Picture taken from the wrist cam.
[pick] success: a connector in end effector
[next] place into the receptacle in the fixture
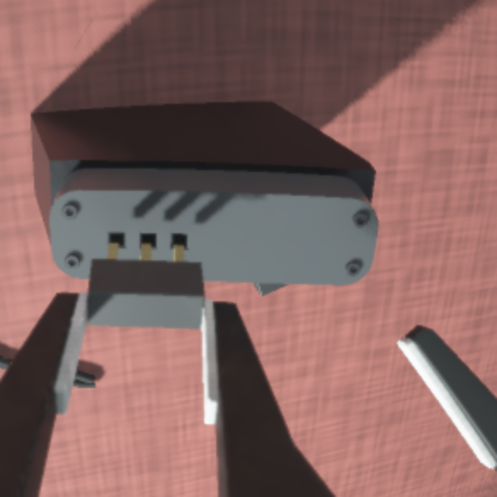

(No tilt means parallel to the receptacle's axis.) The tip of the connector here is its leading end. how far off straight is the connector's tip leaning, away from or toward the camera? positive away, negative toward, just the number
-5°

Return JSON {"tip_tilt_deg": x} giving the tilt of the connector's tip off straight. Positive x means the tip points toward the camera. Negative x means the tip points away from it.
{"tip_tilt_deg": 5}

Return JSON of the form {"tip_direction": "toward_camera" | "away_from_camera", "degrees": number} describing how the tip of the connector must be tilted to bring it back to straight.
{"tip_direction": "away_from_camera", "degrees": 5}

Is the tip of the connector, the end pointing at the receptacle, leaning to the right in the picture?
No

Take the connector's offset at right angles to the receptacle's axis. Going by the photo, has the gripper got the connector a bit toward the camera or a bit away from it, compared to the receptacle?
A bit toward the camera, 0.8 mm.
